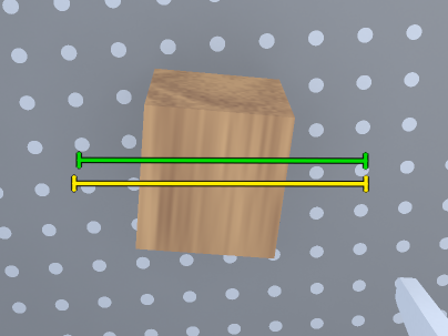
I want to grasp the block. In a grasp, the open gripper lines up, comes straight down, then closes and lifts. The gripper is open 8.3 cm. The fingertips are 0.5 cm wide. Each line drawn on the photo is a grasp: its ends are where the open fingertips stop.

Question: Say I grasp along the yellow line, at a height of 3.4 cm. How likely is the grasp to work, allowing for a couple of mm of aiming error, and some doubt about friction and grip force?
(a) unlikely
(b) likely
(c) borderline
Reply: b
